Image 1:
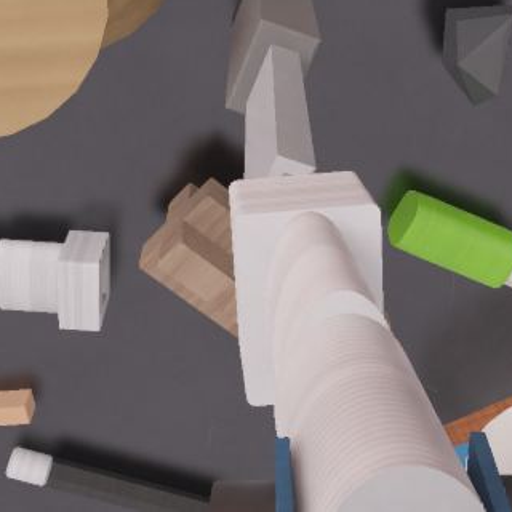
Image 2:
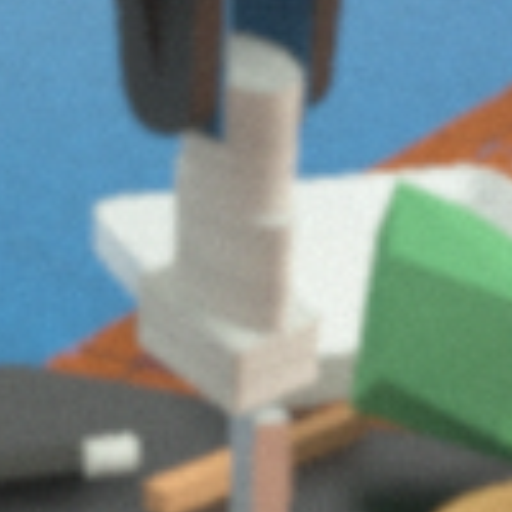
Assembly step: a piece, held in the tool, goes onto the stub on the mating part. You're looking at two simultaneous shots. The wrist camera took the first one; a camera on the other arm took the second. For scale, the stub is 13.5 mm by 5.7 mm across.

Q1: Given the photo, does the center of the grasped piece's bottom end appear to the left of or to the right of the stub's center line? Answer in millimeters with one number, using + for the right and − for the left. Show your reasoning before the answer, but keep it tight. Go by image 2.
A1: Leading end at [226, 360], stub at [260, 396]
Gap along the axis ≈ 4.6 mm
Pushed straight on, it lands at [225, 386]
Its miss has a component of 34.9 px to the left
Scale that way ≈ 6.34 px/mm
Offset = 34.9 / 6.34 = 5.5 mm
So: -5.5
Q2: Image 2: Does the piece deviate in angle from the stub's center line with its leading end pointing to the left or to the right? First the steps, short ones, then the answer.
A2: Leading end at [226, 360]
50 mm back along its center line: [242, 74]
If it were straight, that would be at [230, 48]
The difference has a component of 12.4 px to the right
At about 6.96 px/mm, that's 12.4 / 6.96 = 1.8 mm
Its tail end leans asin(1.8 / 50) = 2° that way, so its leading end points to the left
So: left
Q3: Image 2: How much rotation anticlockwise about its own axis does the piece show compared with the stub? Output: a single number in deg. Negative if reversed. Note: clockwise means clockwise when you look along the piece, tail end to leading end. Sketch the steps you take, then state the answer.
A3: Across its leading end, its midline runs from [182, 378] to [268, 342]
Matched to the stub, that would run from [172, 366] to [278, 354]
So it's rolled about 24° anticlockwise
So: 24
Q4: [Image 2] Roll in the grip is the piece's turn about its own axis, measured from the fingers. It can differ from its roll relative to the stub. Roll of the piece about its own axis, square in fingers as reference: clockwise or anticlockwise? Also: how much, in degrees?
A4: 1 degree anticlockwise
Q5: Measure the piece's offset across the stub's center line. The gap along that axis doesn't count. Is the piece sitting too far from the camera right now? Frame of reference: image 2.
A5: Yes
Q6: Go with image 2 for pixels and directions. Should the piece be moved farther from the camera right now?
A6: No
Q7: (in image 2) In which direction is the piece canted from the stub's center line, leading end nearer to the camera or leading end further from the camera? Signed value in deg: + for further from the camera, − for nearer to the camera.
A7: 12
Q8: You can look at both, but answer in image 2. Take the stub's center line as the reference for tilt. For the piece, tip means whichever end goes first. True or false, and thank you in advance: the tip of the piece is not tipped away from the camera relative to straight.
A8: False
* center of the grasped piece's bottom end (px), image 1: [297, 262]
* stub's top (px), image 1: [278, 206]
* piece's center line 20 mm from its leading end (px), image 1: [324, 342]
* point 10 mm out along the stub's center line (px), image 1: [281, 249]
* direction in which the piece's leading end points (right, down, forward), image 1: [-0.07, -0.20, 0.98]
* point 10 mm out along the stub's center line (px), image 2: [262, 337]
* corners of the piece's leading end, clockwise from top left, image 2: [133, 340], [219, 306], [319, 379], [233, 418]
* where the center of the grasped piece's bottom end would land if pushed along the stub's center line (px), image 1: [295, 242]
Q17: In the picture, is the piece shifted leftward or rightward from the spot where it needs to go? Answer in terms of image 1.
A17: It's shifted rightward.
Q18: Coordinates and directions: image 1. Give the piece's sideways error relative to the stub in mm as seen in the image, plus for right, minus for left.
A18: +2.0 mm
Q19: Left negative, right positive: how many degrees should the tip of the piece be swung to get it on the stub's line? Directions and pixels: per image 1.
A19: 6°
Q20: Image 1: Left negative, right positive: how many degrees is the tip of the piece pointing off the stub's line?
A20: -6°
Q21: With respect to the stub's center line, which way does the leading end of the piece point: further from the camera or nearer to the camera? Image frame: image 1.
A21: further
